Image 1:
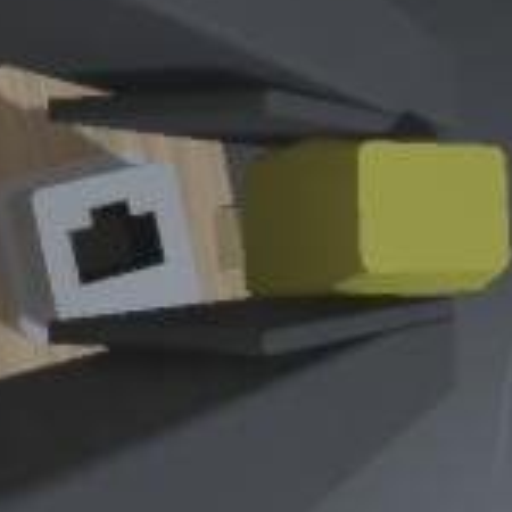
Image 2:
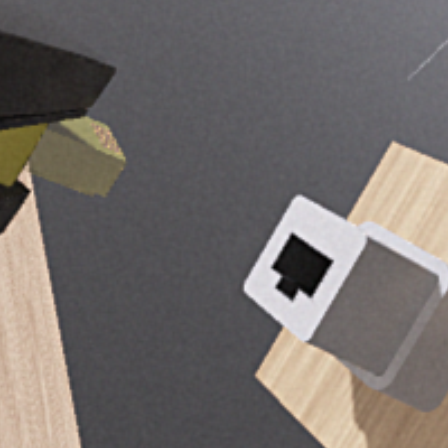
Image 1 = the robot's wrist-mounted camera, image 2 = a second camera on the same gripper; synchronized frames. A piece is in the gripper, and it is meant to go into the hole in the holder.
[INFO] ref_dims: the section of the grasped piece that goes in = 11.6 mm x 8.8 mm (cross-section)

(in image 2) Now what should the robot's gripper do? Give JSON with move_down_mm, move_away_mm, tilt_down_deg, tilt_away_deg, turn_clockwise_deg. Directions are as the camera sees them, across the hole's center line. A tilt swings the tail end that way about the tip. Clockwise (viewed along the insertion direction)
{"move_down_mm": 0.6, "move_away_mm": -5.9, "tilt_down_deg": -5, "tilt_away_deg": -1, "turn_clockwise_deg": -13}
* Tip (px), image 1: (267, 240)
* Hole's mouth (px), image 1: (117, 247)
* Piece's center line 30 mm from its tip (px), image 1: (399, 214)
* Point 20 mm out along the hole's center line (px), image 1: (166, 251)
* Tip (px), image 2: (107, 160)
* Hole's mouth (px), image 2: (301, 264)
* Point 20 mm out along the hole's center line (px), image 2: (206, 215)
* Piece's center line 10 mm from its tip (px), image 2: (51, 138)
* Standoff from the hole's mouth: 36.3 mm
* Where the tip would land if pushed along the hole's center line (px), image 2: (281, 250)
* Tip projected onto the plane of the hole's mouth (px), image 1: (159, 236)

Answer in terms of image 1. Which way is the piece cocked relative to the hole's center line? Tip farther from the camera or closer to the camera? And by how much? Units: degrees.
Farther, 1°
